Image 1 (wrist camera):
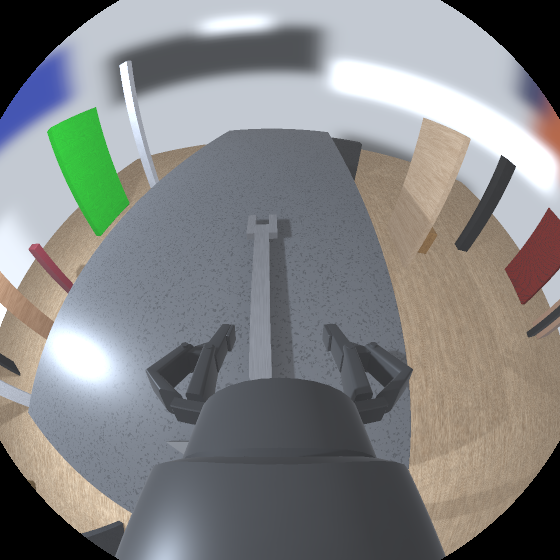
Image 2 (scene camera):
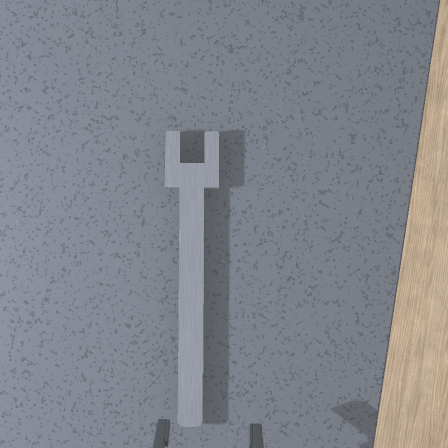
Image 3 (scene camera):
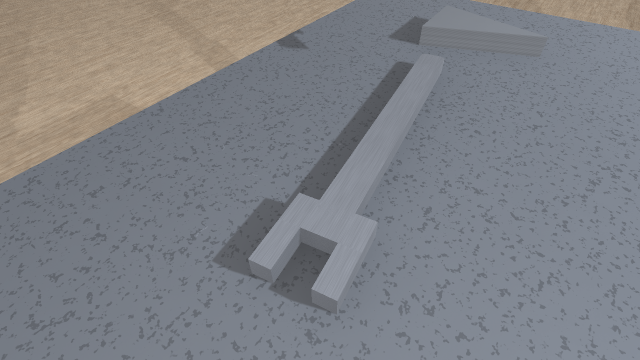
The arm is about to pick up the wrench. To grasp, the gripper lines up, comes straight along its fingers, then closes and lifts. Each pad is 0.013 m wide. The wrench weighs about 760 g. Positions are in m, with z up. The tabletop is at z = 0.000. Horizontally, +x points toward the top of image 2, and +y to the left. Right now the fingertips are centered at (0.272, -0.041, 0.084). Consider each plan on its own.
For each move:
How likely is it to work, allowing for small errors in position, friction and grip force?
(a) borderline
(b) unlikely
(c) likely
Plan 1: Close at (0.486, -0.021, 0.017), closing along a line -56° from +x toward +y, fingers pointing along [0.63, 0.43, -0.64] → b
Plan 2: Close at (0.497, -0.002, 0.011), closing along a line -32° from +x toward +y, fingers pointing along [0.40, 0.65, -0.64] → b
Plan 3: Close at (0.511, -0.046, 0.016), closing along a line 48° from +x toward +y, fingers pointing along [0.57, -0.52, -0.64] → b
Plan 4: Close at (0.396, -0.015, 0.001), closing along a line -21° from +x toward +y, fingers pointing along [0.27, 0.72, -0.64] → b
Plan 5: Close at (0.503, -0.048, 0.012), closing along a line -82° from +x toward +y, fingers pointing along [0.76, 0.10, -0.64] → b
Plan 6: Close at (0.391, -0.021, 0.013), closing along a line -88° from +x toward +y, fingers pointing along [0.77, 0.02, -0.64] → c
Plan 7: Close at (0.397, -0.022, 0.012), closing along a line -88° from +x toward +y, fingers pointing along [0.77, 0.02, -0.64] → c
